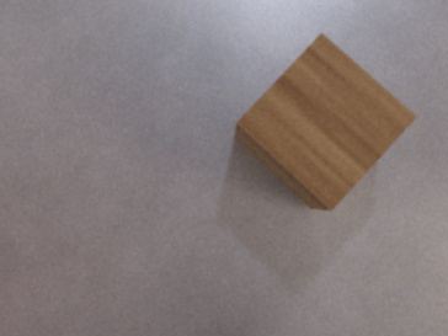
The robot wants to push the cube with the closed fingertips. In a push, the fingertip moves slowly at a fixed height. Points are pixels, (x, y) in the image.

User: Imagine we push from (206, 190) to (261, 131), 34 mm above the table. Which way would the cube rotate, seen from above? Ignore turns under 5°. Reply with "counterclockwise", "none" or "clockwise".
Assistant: clockwise
